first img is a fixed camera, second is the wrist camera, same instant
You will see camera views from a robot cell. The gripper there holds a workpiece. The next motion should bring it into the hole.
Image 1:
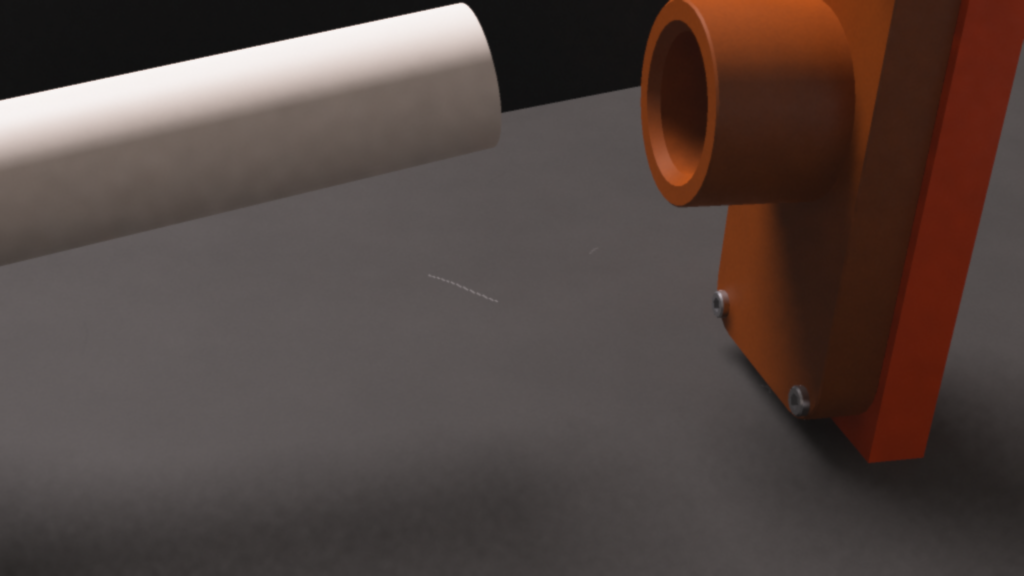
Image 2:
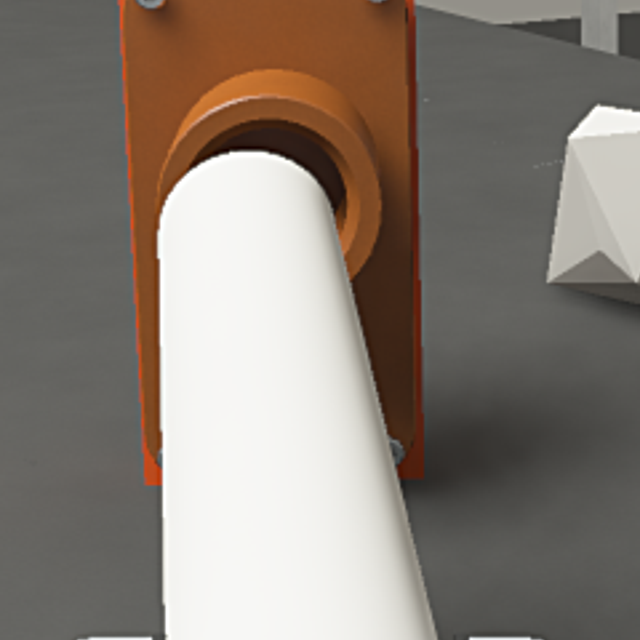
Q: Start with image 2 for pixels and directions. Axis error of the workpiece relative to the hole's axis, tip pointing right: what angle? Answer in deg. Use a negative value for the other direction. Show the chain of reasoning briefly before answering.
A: Tip at (247, 233)
50 mm back along its center line: (269, 406)
If it were straight, that would be at (226, 341)
The difference has a component of 42.0 px right
At about 8.42 px/mm, that's 42.0 / 8.42 = 5.0 mm
Its rear end leans asin(5.0 / 50) = 6° that way, so its tip points left
Final answer: -6

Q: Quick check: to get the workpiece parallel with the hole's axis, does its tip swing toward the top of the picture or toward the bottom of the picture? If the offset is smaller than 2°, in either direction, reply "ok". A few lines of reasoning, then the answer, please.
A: Tip at (247, 233)
50 mm back along its center line: (269, 406)
If it were straight, that would be at (226, 341)
The difference has a component of 67.8 px toward the bottom of the picture
At about 8.03 px/mm, that's 67.8 / 8.03 = 8.4 mm
Its rear end leans asin(8.4 / 50) = 10° that way, so its tip points toward the top of the picture
Final answer: down

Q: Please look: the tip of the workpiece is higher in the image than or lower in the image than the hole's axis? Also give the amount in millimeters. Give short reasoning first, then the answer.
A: Tip at (247, 233), hole at (269, 206)
Gap along the axis ≈ 37.6 mm
Pushed straight in, it lands at (258, 176)
Its miss has a component of 30.8 px toward the top of the picture
Scale that way ≈ 5.81 px/mm
Offset = 30.8 / 5.81 = 5.3 mm
Final answer: higher, 5.3 mm
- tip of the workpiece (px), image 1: (475, 76)
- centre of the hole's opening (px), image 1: (675, 103)
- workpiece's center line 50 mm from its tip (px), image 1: (193, 140)
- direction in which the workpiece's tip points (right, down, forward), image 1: [0.94, -0.25, 0.25]
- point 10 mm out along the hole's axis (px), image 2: (267, 221)
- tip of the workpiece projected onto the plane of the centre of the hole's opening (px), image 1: (675, 72)
